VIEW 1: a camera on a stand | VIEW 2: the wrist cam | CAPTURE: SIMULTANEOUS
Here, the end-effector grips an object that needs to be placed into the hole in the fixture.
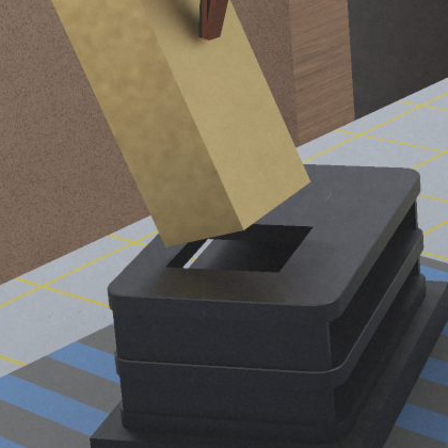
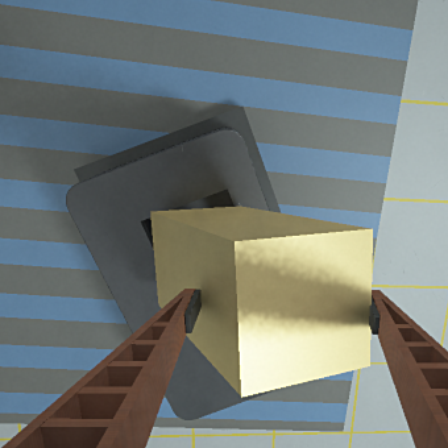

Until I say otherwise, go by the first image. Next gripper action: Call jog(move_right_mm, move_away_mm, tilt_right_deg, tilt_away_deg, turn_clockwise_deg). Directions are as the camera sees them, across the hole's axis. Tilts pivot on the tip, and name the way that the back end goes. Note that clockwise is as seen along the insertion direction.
jog(0.0, 0.0, 19, -9, -20)
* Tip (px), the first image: [238, 214]
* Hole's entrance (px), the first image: [241, 246]
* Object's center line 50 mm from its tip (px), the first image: [182, 89]
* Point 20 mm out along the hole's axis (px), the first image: [237, 195]
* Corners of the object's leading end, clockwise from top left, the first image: [165, 247], [234, 199], [310, 181], [243, 230]
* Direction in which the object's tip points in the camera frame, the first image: [0.38, 0.91, 0.18]
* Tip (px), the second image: [200, 254]
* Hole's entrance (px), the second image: [202, 247]
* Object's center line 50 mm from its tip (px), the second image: [241, 275]
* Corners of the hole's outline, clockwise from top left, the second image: [140, 221], [227, 188], [260, 271], [178, 302]
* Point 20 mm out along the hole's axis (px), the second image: [199, 259]
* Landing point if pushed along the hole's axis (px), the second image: [202, 247]
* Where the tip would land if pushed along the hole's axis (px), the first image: [241, 246]
